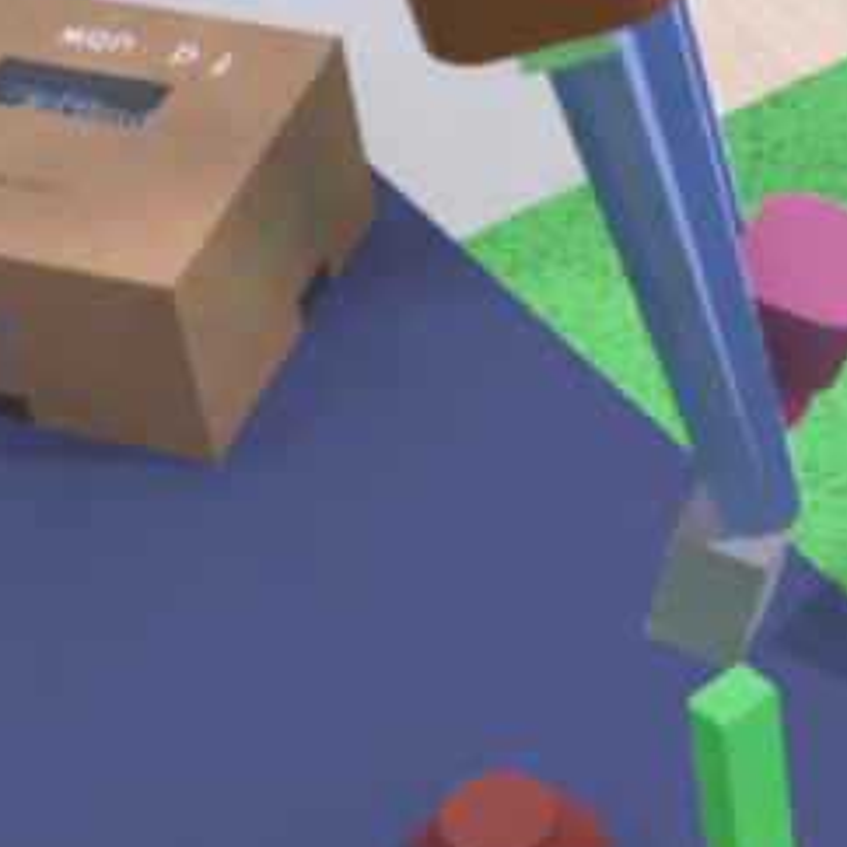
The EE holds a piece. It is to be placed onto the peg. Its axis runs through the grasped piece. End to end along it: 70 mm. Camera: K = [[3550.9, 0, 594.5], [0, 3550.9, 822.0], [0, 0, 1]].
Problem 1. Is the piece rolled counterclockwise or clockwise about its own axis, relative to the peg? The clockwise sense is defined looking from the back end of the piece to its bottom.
Counterclockwise
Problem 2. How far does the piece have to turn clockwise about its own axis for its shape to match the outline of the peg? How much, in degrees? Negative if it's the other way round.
27.7
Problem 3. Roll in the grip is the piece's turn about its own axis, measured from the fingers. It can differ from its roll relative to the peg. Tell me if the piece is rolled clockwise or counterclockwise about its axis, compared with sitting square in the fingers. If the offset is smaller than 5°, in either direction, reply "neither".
Clockwise
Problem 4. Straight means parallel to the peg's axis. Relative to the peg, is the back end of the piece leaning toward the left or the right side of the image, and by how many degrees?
Toward the right side, 16.7 degrees
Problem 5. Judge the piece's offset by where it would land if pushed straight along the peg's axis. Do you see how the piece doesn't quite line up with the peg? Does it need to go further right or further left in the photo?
It needs to go further right.
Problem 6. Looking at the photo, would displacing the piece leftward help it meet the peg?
No
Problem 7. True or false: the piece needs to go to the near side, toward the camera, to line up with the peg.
True
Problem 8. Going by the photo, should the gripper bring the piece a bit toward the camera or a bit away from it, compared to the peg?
A bit toward the camera, 4.6 mm.
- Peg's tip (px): (731, 695)
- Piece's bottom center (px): (708, 616)
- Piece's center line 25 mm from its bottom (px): (744, 497)
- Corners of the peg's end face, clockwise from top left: (687, 701), (740, 662), (776, 688), (723, 728)
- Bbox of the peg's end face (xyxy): [687, 662, 776, 728]
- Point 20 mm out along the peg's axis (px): (721, 603)
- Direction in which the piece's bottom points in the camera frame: [-0.18, 0.64, 0.75]
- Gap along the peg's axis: 12.7 mm
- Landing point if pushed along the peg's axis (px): (715, 674)
